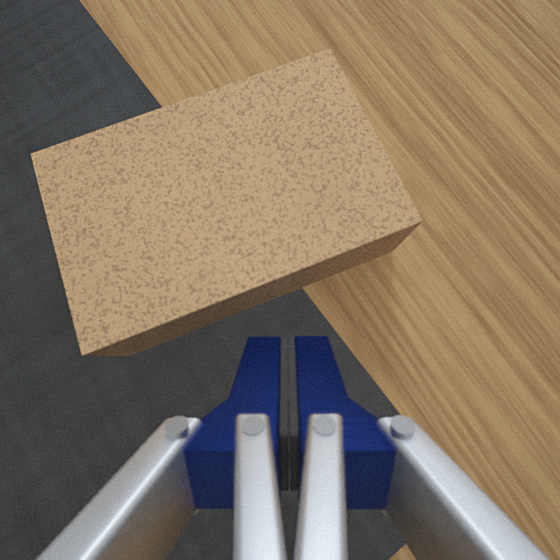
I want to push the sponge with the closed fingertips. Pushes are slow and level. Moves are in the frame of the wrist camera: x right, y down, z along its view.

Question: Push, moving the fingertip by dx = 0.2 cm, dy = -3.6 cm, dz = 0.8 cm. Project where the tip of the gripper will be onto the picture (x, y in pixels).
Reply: [293, 244]

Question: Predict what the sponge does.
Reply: It slides, and turns counterclockwise by about 15° (seen from above).
